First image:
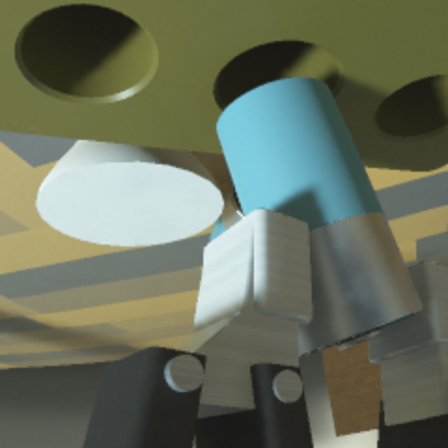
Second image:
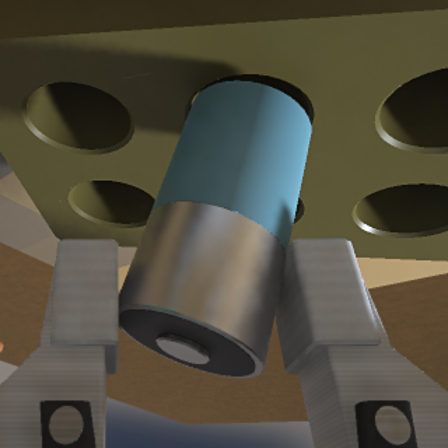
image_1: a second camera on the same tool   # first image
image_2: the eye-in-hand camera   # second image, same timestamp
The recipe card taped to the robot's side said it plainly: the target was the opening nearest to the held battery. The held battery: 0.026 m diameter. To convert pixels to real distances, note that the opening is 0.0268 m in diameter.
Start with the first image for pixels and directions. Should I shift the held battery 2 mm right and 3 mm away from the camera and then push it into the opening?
Not yet. That move goes the wrong way. Swing the held battery's tail end 10 degrees left and 8 degrees towards the camera, pivoting on its tip. Shift the held battery 2 mm right and 3 mm towards the camera. Then slide it straight in.
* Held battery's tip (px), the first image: [273, 112]
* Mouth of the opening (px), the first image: [279, 86]
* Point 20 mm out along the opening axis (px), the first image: [295, 166]
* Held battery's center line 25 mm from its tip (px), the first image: [314, 217]
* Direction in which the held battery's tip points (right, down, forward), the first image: [-0.31, -0.85, 0.44]
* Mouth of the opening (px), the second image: [247, 118]
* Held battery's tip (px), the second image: [249, 122]
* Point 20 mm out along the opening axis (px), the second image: [247, 192]
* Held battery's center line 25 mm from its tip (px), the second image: [221, 217]
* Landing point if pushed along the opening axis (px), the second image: [249, 107]
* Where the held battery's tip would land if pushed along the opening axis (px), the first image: [271, 96]
